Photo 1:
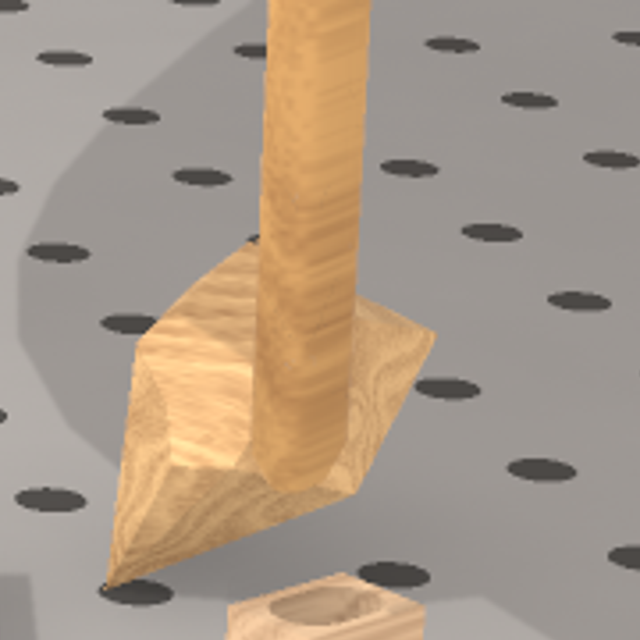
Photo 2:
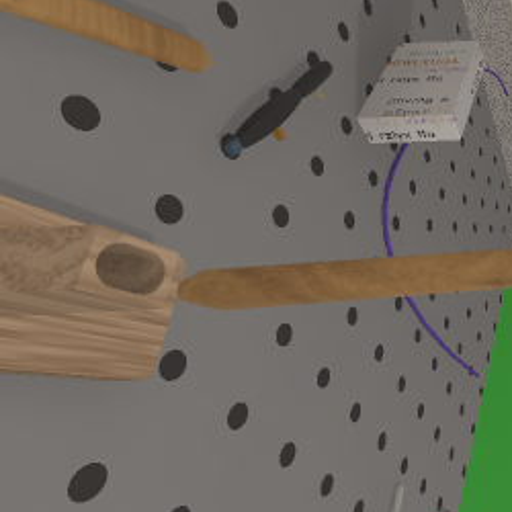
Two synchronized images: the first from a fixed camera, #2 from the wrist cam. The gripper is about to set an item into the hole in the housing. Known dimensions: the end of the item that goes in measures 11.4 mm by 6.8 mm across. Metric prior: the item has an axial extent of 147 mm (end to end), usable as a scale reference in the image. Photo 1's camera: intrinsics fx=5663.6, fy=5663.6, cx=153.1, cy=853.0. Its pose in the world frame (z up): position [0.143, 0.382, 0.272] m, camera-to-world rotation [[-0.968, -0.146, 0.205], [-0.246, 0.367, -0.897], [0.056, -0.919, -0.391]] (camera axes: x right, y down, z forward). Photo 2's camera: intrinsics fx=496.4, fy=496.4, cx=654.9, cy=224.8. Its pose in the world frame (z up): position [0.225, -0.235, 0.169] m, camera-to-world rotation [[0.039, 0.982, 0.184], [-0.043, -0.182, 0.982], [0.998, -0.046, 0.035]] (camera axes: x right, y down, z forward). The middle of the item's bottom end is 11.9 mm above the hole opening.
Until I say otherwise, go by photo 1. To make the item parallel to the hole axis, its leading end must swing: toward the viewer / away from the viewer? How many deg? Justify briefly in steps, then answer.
If it were straight, the item would be seen about 71° from end-on
It's seen about 65° from end-on
Its rear end leans 71 - 65 = 6° toward the viewer, so its leading end points away from the viewer
Final answer: 6° toward

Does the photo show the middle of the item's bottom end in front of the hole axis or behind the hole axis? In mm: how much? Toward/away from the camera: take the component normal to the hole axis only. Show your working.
Photo 1: leading end at (297, 480), hole at (327, 605)
Photo 2: leading end at (191, 292), hole at (132, 268)
Let g be the gap along the axis, d the offset away from photo 1's camera, and s the offset to the right in photo 1
s ≈ -3.9 mm
In photo 1 it looks 12.3 mm out along the axis: 0.94 g + 0.35 d = 12.3
In photo 2 it looks 7.5 mm out along the axis: 0.71 g - 0.64 d - 0.29 s = 7.5
Solving: g = 11.9 mm, d = 3.2 mm
Final answer: 3.2 mm behind

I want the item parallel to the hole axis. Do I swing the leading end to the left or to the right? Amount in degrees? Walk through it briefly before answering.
Leading end at (297, 480)
30 mm back along its center line: (310, 200)
If it were straight, that would be at (317, 190)
The difference has a component of 6.0 px to the left
At about 10.24 px/mm, that's 6.0 / 10.24 = 0.6 mm
Its rear end leans asin(0.6 / 30) = 1° that way, so its leading end points to the right
Final answer: 1° left
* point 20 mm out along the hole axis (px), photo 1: (341, 416)
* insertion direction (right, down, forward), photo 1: [-0.06, 0.92, 0.39]
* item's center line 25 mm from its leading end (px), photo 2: (336, 281)
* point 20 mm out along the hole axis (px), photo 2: (241, 263)
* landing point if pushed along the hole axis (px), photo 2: (125, 295)
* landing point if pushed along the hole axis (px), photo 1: (289, 591)
